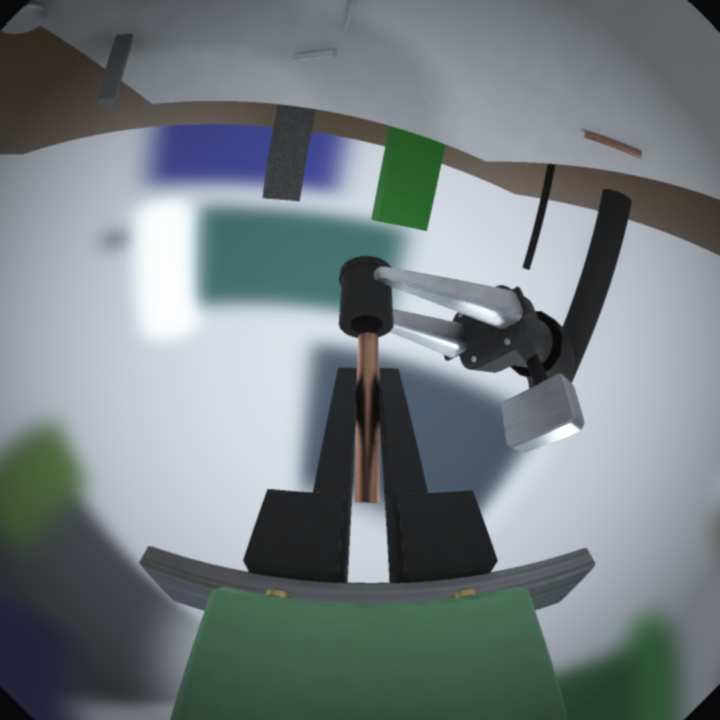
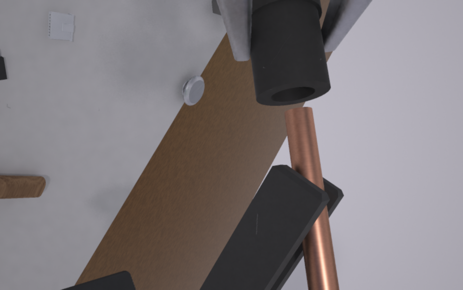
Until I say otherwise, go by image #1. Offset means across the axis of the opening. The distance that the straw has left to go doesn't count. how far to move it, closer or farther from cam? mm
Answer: closer, 1.6 mm
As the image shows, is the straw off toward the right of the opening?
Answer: Yes
